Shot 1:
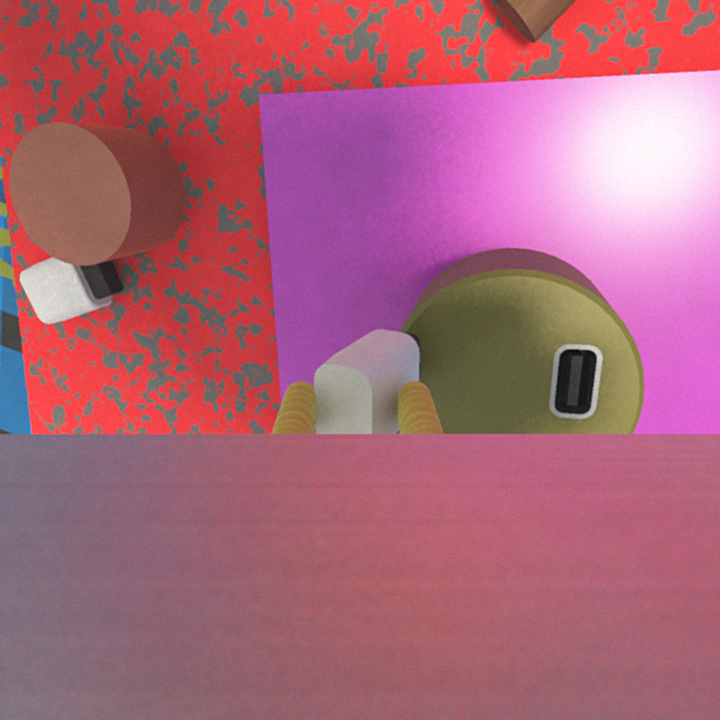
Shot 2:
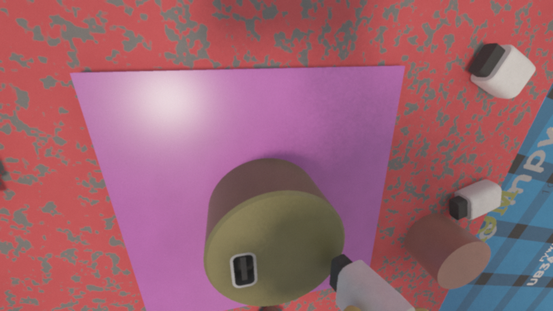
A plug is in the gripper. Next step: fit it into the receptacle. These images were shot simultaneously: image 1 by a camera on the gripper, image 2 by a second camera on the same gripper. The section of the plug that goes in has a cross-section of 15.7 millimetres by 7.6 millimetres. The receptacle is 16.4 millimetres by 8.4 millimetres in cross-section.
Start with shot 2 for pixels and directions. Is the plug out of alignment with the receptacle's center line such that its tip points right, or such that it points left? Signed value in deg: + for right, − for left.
-15
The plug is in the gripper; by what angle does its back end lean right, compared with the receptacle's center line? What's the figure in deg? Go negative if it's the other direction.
15
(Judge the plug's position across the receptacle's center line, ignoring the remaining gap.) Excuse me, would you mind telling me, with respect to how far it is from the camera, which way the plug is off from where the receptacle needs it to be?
Too far from the camera
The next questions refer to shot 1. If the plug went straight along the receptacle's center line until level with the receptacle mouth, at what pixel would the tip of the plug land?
(408, 357)
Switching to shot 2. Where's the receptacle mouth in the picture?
(244, 270)
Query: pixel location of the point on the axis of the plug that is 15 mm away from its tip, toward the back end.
(363, 297)
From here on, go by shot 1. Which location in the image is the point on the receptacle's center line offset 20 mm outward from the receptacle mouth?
(587, 417)
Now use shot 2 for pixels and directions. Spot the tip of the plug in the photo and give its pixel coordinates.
(336, 269)
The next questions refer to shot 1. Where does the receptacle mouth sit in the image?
(575, 382)
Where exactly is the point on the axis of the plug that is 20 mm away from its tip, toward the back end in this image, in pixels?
(366, 394)
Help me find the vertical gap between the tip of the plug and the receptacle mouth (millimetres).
4.7 mm
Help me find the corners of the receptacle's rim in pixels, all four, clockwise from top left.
(560, 348), (598, 350), (590, 415), (553, 412)
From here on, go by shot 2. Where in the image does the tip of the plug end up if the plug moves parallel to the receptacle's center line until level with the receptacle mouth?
(332, 261)
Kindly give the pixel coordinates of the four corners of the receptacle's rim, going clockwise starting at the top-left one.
(232, 257), (253, 253), (255, 283), (235, 286)
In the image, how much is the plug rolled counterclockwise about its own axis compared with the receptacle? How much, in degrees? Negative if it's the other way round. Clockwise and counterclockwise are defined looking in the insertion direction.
-1
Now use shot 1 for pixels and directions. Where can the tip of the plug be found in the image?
(405, 363)
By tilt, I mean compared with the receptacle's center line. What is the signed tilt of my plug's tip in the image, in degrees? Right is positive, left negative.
15°
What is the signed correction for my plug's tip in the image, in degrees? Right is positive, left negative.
-15°
